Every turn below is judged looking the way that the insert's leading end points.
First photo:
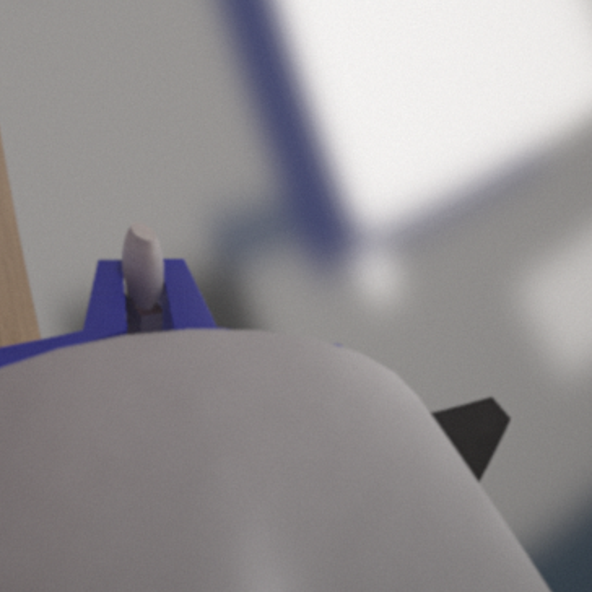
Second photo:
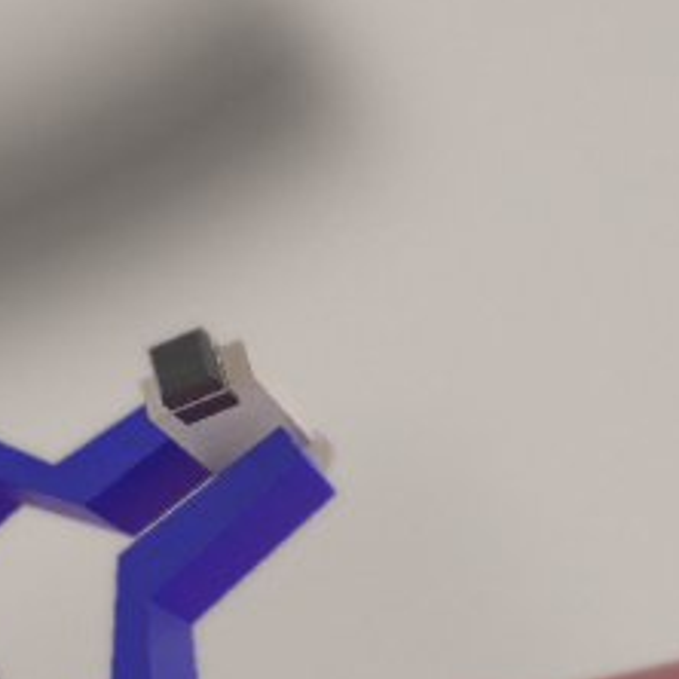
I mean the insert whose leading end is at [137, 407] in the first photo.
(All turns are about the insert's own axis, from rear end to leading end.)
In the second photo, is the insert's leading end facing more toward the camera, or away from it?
toward

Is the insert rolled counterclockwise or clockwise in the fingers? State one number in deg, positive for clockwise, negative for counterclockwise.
-18
